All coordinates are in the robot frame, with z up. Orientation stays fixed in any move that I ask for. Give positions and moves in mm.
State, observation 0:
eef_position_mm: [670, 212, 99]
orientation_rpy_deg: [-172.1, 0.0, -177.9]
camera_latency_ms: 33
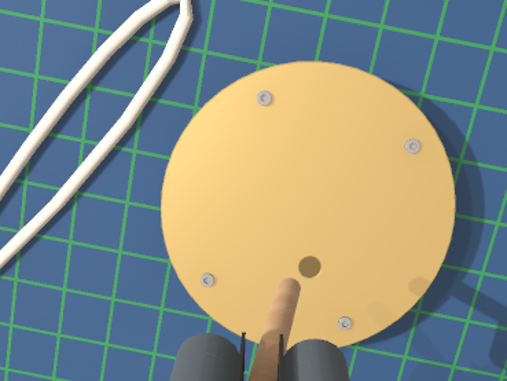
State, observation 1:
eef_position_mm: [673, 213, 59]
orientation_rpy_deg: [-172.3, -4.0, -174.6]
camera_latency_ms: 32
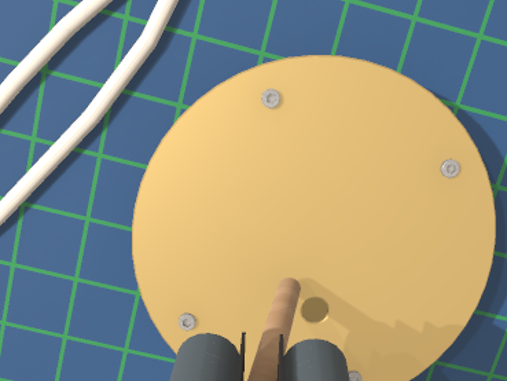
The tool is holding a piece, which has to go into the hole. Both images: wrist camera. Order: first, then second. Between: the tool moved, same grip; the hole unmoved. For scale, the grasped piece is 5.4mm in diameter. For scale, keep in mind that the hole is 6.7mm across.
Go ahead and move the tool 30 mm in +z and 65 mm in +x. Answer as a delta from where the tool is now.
[65, 0, 30]
